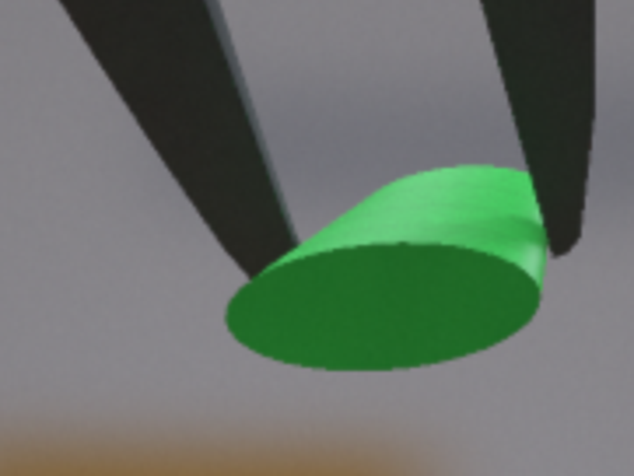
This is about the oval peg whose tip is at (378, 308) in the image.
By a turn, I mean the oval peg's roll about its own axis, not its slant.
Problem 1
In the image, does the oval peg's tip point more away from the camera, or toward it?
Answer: Toward
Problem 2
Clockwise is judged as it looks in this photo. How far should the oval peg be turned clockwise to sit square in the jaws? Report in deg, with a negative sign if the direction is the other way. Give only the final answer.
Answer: -13
